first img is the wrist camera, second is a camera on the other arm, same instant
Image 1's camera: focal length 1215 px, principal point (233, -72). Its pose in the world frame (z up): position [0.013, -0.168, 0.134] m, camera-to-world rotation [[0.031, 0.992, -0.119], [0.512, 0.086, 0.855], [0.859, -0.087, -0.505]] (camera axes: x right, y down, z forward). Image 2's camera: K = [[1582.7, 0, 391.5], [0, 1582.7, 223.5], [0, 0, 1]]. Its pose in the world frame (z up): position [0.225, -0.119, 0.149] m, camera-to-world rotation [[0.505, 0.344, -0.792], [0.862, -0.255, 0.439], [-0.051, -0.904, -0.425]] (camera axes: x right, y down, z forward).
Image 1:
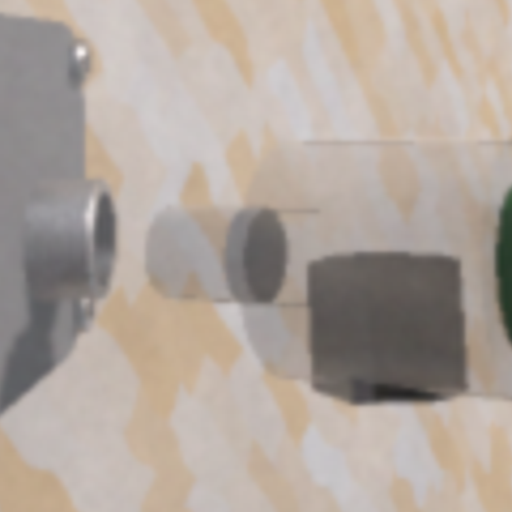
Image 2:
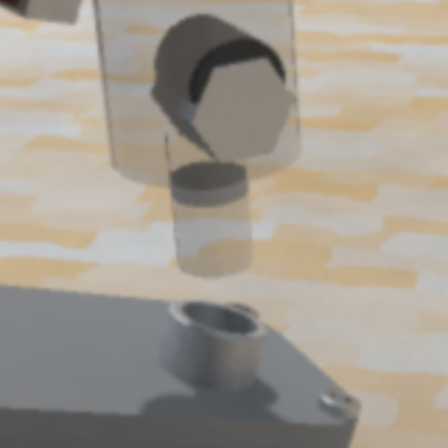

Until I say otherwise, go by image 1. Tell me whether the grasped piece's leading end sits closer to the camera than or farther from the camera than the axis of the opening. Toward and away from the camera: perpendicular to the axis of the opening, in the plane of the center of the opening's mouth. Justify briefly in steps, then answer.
Image 1: tip at (167, 252), opening at (104, 238)
Image 2: tip at (215, 262), opening at (219, 317)
Let g be the gap along the axis, d the offset away from image 1's camera, and s the offset downward in image 1
s ≈ 1.8 mm
In image 1 it looks 7.7 mm out along the axis: 0.97 g + 0.24 d = 7.7
In image 2 it looks -2.7 mm across the axis (right is positive): 0.92 d + 0.39 s = -2.7
Solving: g = 8.9 mm, d = -3.7 mm
Answer: closer

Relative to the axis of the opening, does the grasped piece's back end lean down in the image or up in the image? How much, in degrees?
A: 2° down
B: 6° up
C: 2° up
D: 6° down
A

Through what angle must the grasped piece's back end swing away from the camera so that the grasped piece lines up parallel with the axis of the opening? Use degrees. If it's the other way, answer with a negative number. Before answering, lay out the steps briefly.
If it were straight, the grasped piece would be seen about 79° from end-on
It's seen about 58° from end-on
Its back end leans 79 - 58 = 21° closer to the camera, so its tip points farther from the camera
Answer: 21
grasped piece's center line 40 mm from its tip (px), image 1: (486, 265)
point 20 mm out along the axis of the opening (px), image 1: (262, 236)
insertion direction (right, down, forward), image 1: [-0.99, 0.05, 0.13]
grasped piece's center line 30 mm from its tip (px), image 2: (199, 63)
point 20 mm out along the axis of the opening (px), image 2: (256, 190)
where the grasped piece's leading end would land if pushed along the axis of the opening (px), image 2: (199, 319)
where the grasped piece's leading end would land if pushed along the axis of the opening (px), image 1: (97, 252)

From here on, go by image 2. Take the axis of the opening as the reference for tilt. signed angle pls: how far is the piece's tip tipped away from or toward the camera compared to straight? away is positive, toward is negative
+11°

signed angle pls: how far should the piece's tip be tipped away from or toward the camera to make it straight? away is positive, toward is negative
-11°

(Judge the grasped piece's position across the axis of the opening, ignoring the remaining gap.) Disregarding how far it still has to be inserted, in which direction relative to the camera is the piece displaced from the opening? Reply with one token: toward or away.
toward

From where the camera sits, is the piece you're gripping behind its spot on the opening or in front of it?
In front
